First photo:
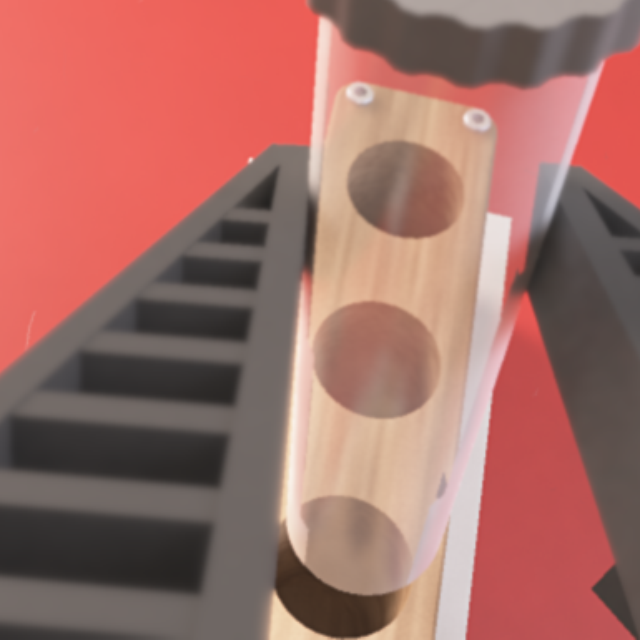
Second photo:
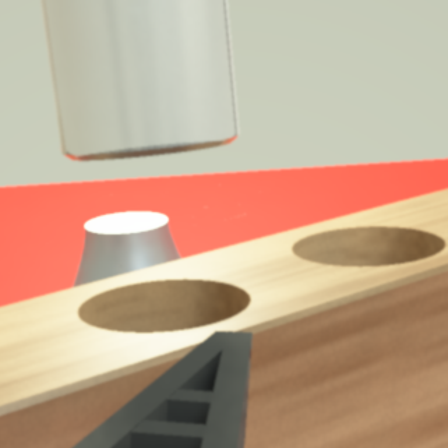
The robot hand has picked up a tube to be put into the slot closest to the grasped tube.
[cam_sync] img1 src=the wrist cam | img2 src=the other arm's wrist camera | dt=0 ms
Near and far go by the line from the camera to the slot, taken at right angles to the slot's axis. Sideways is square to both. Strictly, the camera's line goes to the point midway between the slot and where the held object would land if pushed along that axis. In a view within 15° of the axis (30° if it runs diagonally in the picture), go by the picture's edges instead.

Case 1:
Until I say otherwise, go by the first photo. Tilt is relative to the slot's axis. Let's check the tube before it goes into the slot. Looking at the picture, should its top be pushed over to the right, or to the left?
Right

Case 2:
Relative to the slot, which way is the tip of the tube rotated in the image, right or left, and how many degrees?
Right, 6 degrees

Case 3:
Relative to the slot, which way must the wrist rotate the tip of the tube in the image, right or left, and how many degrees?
Left, 6 degrees
